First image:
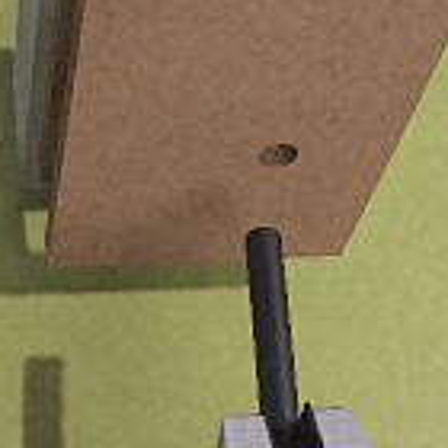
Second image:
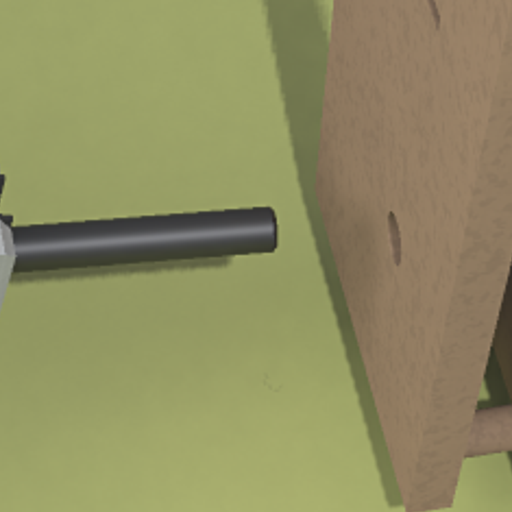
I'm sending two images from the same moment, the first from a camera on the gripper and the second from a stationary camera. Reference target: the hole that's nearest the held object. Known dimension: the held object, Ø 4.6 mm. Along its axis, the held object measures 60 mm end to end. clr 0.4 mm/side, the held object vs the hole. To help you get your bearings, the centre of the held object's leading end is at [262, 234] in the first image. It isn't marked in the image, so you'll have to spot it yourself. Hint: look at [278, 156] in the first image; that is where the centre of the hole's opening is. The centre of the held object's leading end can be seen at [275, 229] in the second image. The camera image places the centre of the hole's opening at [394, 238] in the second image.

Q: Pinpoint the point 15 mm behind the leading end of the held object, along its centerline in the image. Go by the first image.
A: [272, 340]
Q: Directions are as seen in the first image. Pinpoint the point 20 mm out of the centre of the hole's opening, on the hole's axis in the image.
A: [306, 288]
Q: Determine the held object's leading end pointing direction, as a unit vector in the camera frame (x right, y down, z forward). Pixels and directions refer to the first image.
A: [0.05, -0.77, 0.64]
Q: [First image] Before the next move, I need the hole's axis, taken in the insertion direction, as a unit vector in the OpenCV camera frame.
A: [-0.03, -0.77, 0.64]
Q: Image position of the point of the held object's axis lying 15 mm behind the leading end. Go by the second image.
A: [127, 240]
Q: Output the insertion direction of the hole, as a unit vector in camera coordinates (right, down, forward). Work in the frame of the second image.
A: [0.98, -0.16, 0.14]
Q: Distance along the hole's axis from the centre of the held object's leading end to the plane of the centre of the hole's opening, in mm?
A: 11.3 mm
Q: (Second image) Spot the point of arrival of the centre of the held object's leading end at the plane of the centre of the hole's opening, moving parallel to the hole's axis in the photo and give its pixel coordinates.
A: [384, 213]
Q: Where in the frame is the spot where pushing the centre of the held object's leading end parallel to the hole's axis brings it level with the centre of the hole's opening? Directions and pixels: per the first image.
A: [247, 161]
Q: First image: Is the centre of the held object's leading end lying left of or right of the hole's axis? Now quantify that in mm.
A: 4.1 mm left
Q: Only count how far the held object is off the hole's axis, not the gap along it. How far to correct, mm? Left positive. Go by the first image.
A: -4.1 mm
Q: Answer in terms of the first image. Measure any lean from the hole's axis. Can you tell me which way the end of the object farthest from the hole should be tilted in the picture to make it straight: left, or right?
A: Right
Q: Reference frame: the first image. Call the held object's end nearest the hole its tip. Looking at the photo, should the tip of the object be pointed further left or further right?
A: It should be pointed further left.
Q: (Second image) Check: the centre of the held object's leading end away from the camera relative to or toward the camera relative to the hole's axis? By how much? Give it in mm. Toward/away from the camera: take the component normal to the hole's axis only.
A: 3.2 mm away
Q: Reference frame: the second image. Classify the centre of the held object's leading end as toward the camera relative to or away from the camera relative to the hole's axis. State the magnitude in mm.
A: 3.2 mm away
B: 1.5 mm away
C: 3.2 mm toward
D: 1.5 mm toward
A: A
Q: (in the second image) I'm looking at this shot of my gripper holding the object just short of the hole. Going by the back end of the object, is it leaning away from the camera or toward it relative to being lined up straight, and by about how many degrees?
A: Away from the camera, 3°
